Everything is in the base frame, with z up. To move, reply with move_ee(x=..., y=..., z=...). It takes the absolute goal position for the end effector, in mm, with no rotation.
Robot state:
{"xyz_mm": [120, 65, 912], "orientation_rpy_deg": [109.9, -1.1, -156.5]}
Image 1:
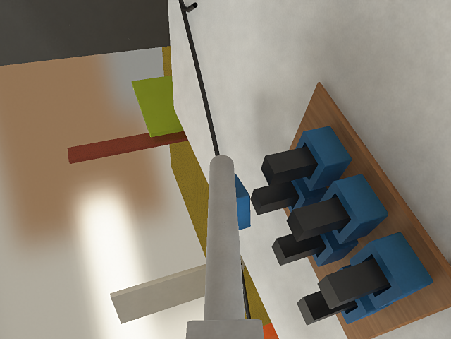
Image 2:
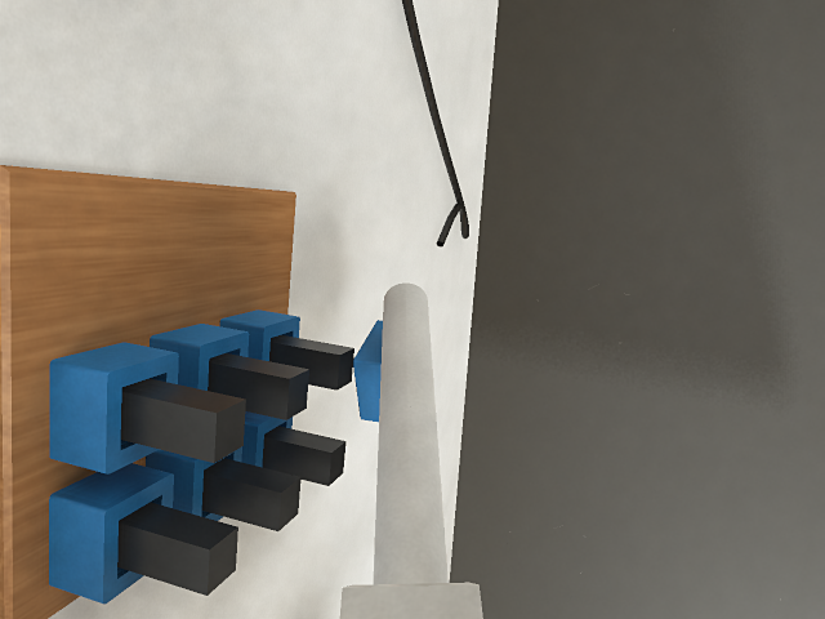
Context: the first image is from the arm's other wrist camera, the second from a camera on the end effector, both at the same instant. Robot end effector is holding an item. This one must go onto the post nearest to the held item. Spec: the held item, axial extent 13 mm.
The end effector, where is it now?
[120, 65, 912]
